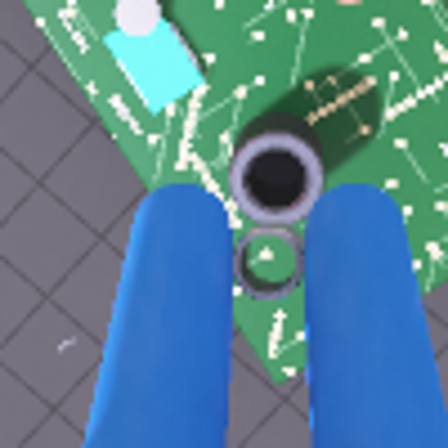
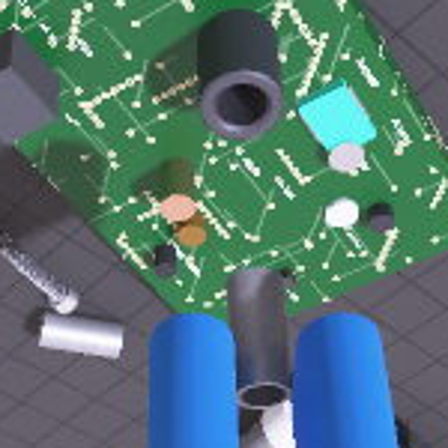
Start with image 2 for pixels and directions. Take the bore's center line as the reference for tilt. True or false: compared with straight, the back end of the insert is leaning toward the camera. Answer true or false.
false
